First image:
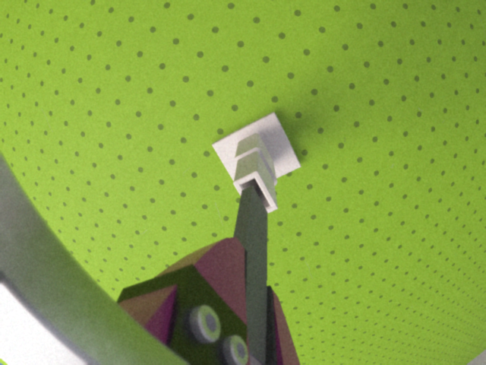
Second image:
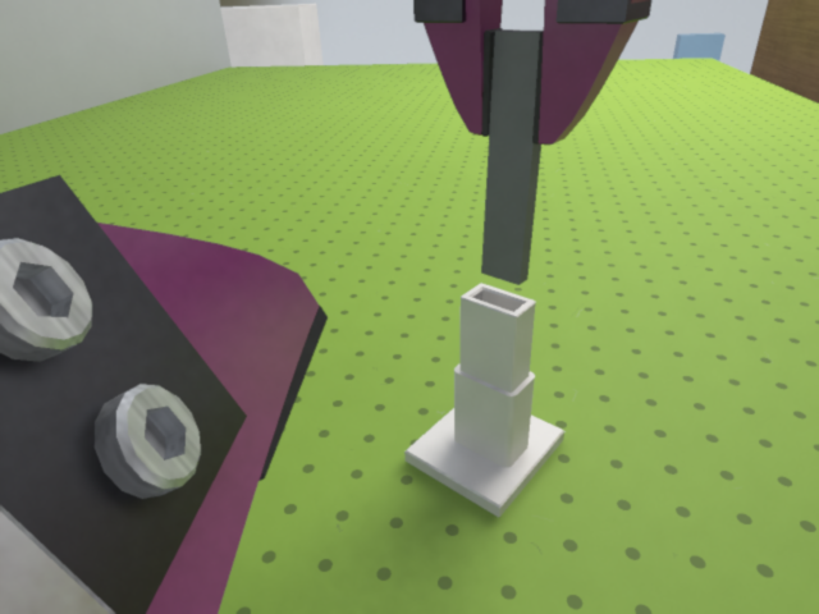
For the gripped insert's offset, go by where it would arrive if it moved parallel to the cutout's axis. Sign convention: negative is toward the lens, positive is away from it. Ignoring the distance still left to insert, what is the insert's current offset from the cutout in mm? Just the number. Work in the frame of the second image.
-1.7
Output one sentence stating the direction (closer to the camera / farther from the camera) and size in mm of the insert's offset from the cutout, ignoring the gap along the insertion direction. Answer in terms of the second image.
The insert is 1.7 mm closer to the camera.
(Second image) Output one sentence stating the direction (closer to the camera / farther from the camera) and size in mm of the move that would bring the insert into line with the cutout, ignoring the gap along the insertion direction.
Move it 1.7 mm farther from the camera.
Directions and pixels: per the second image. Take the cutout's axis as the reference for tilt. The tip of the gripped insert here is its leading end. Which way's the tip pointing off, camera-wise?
Toward the camera.
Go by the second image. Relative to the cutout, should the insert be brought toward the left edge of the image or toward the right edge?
It should be brought toward the left edge.
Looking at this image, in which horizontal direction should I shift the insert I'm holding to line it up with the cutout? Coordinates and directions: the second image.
To the left.
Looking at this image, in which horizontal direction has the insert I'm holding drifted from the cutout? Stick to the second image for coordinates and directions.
To the right.
